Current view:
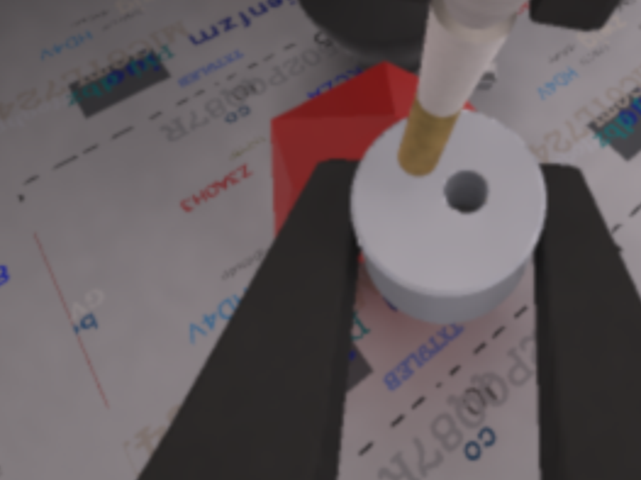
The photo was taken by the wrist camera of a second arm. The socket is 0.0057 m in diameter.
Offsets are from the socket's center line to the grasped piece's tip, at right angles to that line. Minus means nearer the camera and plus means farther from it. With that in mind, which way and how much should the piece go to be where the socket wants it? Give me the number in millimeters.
-1.6 mm
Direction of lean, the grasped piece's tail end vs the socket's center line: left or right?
Right
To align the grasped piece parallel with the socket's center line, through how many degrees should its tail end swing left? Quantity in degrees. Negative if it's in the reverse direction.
+10
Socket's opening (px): [465, 190]
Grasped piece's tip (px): [417, 157]
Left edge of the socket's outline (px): [443, 190]
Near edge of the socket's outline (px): [466, 212]
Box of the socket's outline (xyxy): [443, 169, 488, 212]
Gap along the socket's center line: 6.6 mm
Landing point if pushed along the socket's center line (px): [419, 178]
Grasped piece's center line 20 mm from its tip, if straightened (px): [413, 72]
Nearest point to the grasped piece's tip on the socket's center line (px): [467, 170]
